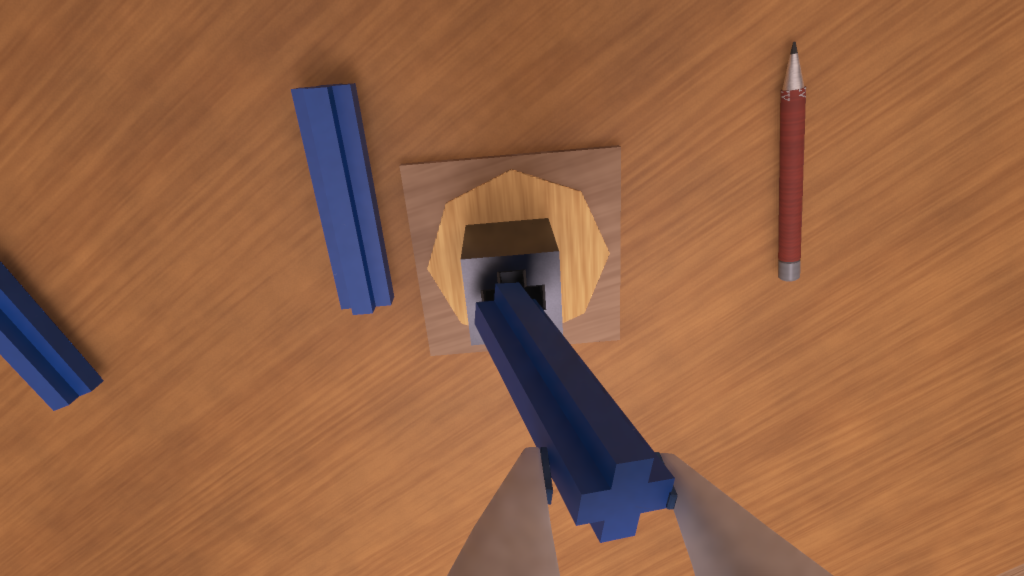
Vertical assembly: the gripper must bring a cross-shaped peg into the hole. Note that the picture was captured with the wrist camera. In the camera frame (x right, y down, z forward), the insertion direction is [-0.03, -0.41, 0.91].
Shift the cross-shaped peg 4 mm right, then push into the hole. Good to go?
Not yet. Tilt the cross-shaped peg's tail end 15° left, pivoting on its tip. Twist it 9° counterclockwise, as seen from its tail end. Then make that move, and guide it straight in.
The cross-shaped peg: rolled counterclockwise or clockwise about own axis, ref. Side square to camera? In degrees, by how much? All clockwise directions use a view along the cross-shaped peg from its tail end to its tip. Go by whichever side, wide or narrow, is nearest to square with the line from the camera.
clockwise, 33°
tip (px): (504, 311)
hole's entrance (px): (513, 300)
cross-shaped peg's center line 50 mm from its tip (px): (546, 376)
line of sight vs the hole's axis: 26°
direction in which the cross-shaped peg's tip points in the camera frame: [-0.29, -0.41, 0.87]
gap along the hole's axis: 10 mm
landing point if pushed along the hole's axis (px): (504, 301)
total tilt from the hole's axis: 15°
